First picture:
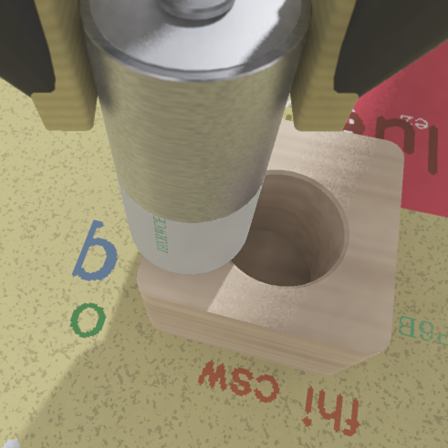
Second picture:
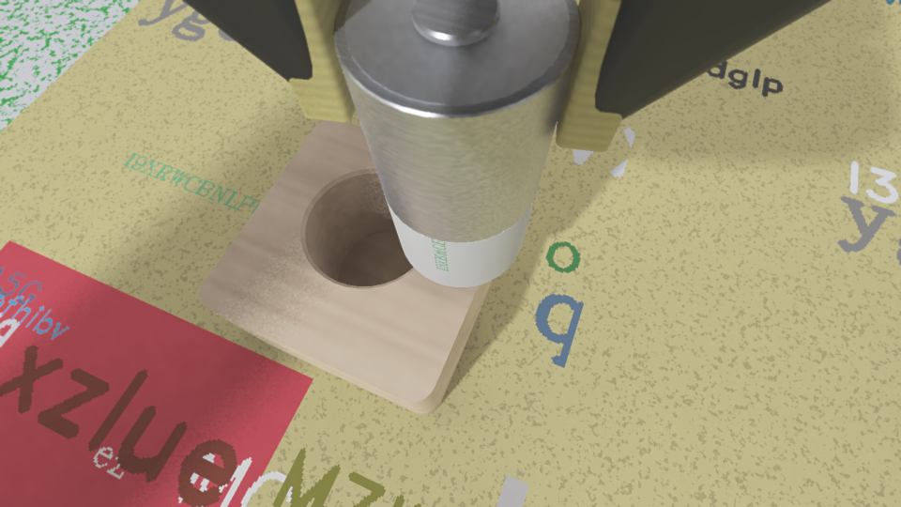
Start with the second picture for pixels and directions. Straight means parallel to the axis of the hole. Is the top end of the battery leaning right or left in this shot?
Left.
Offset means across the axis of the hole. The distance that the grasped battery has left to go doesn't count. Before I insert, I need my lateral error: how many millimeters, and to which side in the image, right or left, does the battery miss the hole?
19.4 mm, right
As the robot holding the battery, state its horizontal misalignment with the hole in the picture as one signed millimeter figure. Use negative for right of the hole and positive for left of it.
-19.4 mm
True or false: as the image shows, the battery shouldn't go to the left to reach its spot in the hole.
False
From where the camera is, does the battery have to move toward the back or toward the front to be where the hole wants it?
back
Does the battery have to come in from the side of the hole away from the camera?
No
